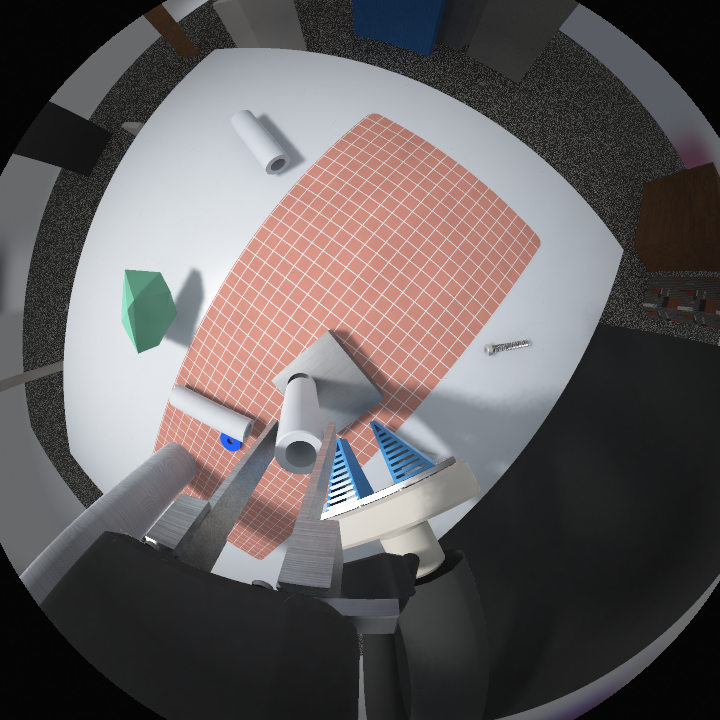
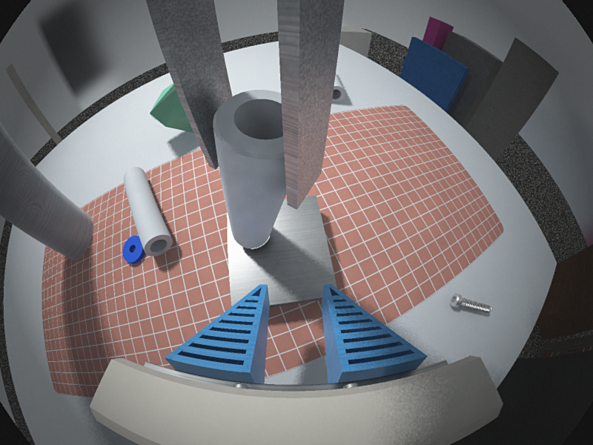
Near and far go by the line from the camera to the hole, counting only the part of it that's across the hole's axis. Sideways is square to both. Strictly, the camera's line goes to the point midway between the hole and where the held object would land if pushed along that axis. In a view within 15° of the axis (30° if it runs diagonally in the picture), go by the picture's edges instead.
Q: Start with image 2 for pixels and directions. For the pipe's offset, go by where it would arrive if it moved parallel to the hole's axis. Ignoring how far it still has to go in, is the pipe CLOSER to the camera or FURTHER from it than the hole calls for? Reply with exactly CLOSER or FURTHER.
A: CLOSER
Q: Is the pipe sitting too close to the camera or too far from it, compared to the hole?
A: Too close
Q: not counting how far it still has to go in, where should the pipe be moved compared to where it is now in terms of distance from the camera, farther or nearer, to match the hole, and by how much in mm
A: farther, 2.6 mm
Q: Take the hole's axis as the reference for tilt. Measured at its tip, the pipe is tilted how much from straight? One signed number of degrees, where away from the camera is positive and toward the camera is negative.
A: +12°
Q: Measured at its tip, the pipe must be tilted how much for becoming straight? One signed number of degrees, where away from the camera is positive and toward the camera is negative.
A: -12°
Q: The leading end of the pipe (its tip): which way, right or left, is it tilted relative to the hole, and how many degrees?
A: Left, 8°
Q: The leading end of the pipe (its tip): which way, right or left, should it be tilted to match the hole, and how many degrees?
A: Right, 8°
